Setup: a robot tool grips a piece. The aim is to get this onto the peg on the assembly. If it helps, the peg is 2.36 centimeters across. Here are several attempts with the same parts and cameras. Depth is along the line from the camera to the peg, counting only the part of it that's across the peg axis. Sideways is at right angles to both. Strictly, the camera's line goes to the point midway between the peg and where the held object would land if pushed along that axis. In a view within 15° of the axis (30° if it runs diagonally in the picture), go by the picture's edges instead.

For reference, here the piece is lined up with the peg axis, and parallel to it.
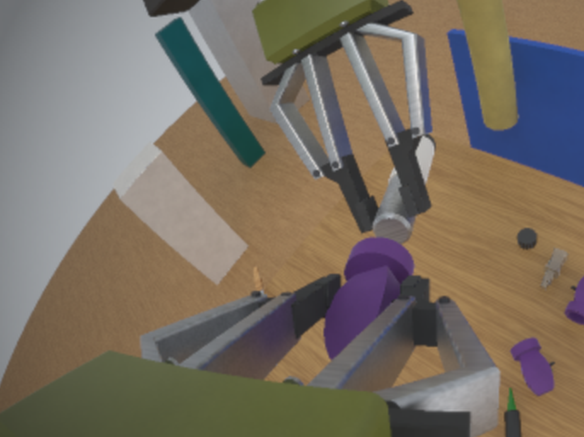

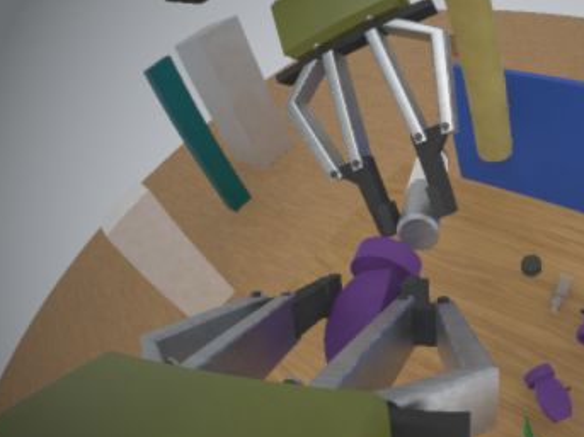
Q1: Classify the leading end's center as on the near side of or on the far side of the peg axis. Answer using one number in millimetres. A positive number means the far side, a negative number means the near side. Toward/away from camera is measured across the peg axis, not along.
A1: 9.2
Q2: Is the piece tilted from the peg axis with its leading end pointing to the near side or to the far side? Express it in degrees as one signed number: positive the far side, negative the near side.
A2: -20
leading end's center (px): (389, 258)

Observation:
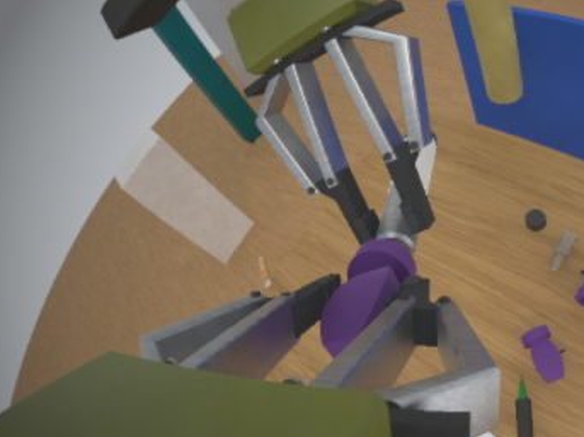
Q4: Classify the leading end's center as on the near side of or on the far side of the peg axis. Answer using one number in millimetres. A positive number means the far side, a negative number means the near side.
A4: 0.9
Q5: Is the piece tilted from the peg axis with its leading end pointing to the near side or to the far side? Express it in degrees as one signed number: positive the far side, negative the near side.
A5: 14
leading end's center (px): (385, 267)
